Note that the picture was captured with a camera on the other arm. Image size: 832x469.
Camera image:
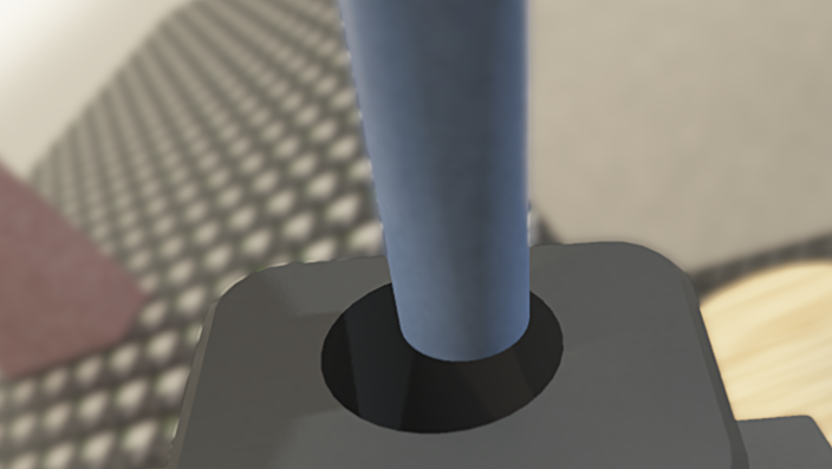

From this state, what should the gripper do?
It's lined up and straight, so guide it straight in.
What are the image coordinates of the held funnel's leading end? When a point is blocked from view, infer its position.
(465,317)
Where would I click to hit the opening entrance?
(442,345)
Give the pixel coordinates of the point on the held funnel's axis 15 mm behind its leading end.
(448,136)
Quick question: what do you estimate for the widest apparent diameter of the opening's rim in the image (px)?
243
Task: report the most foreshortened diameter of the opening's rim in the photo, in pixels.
161
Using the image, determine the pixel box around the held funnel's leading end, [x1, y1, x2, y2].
[401, 278, 529, 361]
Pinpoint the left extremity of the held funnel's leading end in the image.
(400,324)
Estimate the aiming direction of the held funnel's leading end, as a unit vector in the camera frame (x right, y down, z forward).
[0.02, 0.77, 0.63]
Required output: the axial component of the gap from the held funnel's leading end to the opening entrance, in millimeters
2.1
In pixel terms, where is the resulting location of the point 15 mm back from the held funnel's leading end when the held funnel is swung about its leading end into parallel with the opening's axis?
(448,136)
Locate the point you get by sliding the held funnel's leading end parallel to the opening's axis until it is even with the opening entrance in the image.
(467,338)
